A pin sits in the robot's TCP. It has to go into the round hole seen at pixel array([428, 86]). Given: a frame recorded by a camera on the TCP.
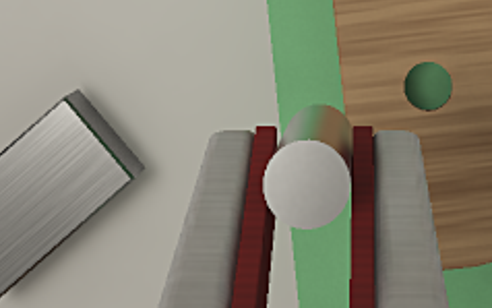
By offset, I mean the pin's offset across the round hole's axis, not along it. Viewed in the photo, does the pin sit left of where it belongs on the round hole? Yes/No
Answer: Yes
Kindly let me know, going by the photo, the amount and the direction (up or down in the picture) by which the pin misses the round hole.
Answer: Up, 1.6 mm
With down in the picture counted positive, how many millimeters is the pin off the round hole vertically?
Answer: -1.6 mm
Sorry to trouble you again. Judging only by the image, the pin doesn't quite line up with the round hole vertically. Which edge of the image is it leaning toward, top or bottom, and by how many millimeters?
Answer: Top, 1.6 mm
